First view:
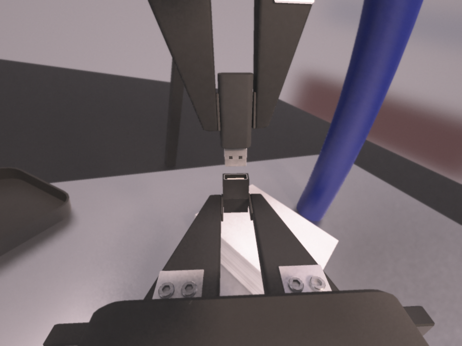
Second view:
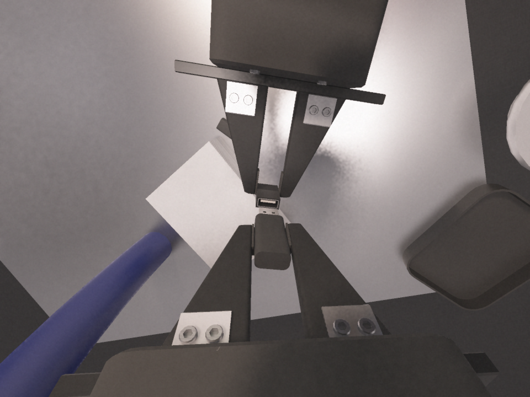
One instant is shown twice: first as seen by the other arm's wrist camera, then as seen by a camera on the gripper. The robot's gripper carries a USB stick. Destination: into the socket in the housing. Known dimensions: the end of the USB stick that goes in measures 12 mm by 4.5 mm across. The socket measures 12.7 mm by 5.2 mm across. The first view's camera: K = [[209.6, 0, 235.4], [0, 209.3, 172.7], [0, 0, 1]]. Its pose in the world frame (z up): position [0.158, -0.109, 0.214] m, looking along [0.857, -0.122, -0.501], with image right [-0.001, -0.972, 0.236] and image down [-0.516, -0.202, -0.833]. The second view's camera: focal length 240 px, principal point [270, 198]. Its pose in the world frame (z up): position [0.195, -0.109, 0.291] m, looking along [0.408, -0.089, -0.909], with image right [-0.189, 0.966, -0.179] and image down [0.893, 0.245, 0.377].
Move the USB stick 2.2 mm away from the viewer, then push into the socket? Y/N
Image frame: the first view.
No. That move goes the wrong way. Shift the USB stick 2.2 mm toward the viewer. Then push it straight in.

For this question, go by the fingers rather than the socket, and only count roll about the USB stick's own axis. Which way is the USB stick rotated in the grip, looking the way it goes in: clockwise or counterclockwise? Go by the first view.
clockwise

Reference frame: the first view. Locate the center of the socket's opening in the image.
[235, 176]

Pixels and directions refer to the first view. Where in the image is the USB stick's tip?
[235, 164]

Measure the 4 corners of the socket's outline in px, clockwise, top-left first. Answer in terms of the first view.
[224, 174], [246, 174], [247, 178], [224, 179]

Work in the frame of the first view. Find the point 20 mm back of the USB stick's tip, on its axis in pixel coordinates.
[235, 131]

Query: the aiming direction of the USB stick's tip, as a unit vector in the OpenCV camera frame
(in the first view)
[0.00, 0.86, 0.52]

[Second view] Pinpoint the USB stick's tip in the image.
[268, 211]

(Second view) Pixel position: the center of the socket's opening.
[268, 203]

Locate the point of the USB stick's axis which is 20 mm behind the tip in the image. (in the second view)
[269, 228]

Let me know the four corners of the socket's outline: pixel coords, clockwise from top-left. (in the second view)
[258, 198], [278, 200], [277, 207], [257, 205]

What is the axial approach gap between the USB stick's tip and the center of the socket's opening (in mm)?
6.8

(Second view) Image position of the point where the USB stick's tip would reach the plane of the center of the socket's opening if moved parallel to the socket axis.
[267, 206]

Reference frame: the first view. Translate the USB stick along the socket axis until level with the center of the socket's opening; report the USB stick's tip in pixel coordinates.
[235, 174]
